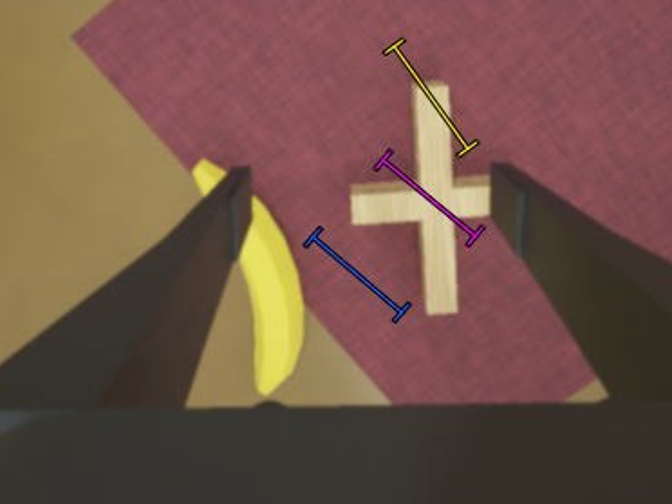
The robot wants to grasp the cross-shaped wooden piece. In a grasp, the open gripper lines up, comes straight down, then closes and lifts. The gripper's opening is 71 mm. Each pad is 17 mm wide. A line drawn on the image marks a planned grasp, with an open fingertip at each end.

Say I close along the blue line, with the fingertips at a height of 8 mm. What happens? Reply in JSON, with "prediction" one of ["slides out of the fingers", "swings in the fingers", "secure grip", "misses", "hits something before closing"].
{"prediction": "misses"}
